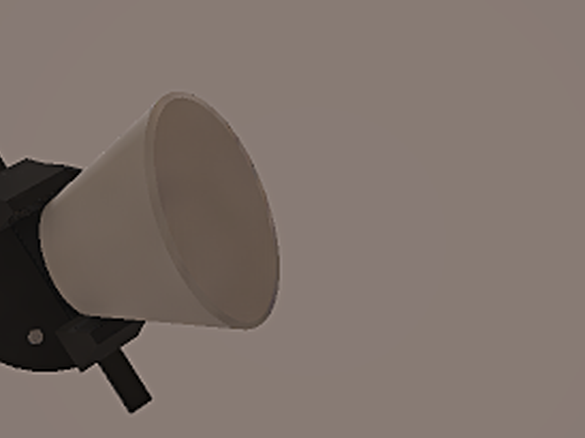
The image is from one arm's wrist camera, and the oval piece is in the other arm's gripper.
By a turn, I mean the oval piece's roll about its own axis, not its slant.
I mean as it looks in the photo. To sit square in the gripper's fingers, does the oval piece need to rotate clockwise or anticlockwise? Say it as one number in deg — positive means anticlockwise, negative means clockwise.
+11
